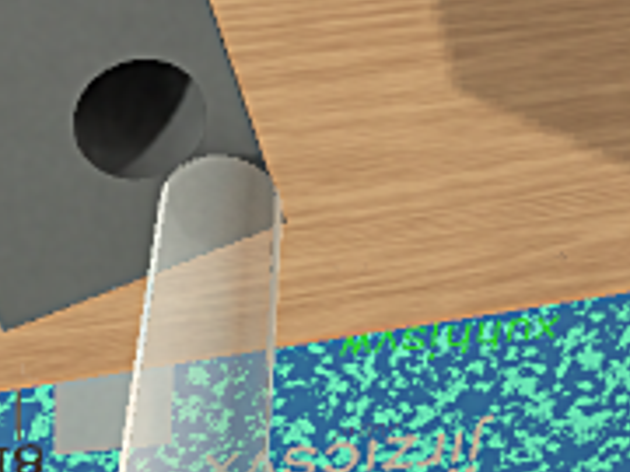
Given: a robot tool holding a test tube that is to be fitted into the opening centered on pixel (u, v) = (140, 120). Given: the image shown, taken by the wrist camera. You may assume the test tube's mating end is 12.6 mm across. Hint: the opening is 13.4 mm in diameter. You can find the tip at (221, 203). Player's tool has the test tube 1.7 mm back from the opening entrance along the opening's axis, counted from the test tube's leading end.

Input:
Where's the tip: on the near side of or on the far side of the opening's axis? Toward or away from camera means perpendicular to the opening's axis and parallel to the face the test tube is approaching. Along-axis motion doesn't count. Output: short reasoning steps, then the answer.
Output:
Tip at (221, 203), opening at (140, 120)
Gap along the axis ≈ 1.7 mm
Pushed straight in, it lands at (218, 194)
Its miss has a component of 97.1 px to the far side
Scale that way ≈ 8.42 px/mm
Offset = 97.1 / 8.42 = 11.5 mm
Answer: far side
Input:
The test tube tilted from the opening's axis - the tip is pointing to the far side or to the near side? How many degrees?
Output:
5° to the far side
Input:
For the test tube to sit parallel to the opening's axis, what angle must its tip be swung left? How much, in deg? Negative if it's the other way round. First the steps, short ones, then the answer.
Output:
Tip at (221, 203)
30 mm back along its center line: (202, 385)
If it were straight, that would be at (295, 381)
The difference has a component of 87.3 px left
At about 11.07 px/mm, that's 87.3 / 11.07 = 7.9 mm
Its rear end leans asin(7.9 / 30) = 15° that way, so its tip points right
Answer: 15
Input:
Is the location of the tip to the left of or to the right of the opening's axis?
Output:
right
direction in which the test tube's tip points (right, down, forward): [0.01, -0.67, 0.74]
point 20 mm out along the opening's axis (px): (182, 231)
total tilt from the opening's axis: 16°
